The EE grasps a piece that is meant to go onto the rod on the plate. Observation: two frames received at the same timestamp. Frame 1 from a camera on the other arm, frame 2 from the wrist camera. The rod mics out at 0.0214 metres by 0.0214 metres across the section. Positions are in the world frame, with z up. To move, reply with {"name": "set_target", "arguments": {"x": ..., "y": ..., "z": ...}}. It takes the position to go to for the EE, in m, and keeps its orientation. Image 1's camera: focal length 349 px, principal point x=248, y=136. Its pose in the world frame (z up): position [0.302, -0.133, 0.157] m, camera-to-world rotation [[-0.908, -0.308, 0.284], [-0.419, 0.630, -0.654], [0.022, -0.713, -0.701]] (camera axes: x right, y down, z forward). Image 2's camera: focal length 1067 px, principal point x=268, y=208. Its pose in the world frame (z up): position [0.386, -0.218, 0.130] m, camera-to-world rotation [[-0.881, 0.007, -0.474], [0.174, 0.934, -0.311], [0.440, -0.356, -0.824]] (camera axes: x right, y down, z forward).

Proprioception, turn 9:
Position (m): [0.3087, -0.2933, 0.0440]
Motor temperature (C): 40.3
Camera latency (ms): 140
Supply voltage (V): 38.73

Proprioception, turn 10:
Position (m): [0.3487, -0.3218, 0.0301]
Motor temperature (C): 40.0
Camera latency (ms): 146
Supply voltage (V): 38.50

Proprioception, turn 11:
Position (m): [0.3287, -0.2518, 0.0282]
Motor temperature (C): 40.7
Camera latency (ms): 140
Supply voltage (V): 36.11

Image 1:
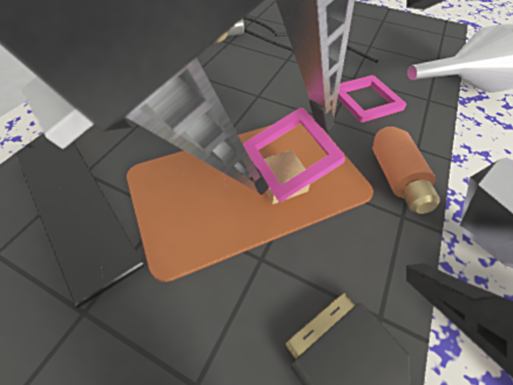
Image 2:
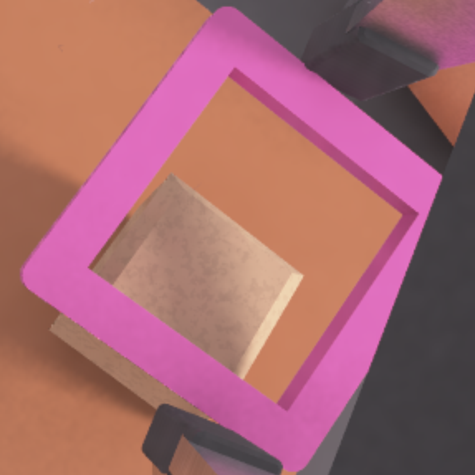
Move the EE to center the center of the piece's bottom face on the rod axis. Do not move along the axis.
{"name": "set_target", "arguments": {"x": 0.3316, "y": -0.2492, "z": 0.0282}}

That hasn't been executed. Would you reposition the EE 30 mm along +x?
{"name": "set_target", "arguments": {"x": 0.3587, "y": -0.2518, "z": 0.0282}}
